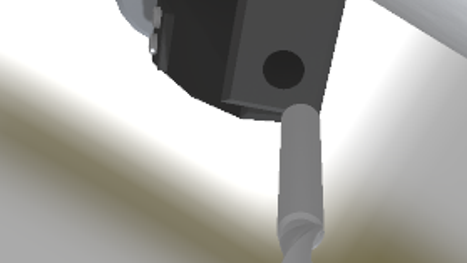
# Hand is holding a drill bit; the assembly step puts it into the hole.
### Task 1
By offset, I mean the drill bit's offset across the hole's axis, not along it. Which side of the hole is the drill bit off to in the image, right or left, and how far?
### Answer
Right, 4 mm
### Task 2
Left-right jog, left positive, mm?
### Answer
4 mm
